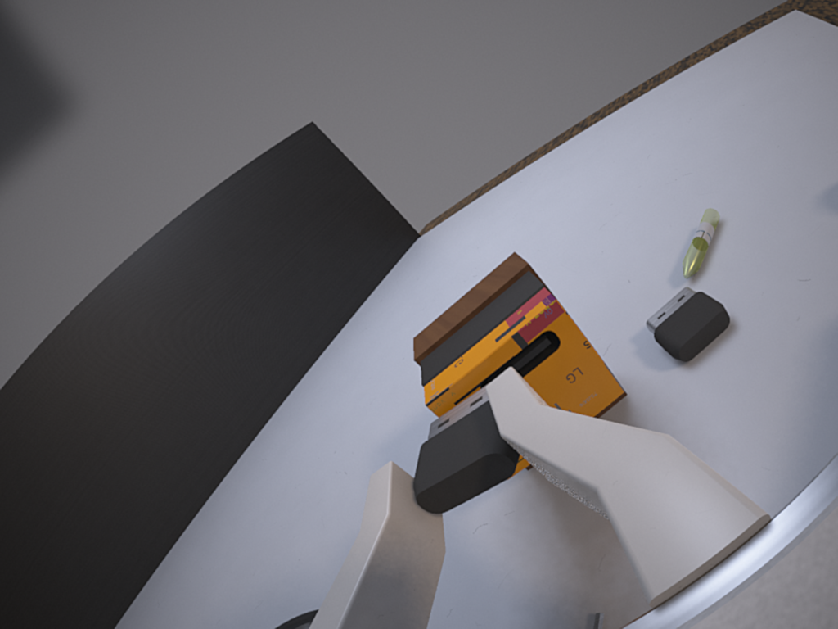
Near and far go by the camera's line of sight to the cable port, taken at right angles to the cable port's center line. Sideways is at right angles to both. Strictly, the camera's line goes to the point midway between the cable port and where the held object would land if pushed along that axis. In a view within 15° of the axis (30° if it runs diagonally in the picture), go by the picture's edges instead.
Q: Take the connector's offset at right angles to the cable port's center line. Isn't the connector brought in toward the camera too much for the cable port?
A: No
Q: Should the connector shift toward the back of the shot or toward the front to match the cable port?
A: Toward the front
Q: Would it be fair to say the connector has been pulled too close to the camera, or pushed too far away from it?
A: pushed
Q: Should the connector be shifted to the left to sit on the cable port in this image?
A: No
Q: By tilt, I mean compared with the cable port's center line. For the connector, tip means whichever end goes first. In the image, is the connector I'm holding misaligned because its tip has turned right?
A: Yes
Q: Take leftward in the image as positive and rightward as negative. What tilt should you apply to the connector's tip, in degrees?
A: 10°
